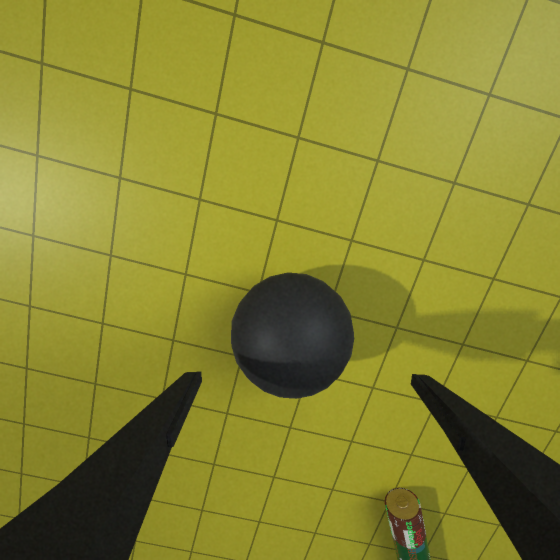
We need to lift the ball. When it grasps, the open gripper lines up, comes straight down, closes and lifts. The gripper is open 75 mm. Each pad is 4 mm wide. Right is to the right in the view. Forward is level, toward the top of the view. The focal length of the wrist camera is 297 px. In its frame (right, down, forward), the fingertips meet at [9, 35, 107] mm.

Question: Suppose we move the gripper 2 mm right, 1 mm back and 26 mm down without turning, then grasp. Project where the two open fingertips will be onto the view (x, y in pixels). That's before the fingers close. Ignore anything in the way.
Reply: [221, 344] and [389, 346]

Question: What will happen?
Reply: It's held firmly, and lifts cleanly.

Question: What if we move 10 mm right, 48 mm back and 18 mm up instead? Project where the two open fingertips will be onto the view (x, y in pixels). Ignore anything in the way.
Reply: [227, 530] and [446, 533]

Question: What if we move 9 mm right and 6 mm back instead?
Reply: [228, 391] and [434, 393]
